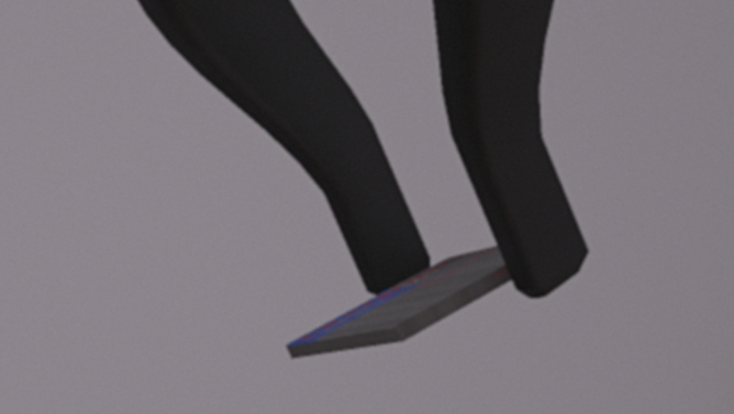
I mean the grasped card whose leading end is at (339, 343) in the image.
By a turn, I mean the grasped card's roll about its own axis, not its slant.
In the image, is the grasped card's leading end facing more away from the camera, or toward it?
Toward

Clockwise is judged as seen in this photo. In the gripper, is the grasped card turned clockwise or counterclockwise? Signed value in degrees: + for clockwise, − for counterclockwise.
-8

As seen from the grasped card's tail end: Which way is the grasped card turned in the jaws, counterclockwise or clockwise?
Clockwise

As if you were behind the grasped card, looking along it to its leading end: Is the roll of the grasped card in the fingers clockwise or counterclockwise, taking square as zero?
Clockwise
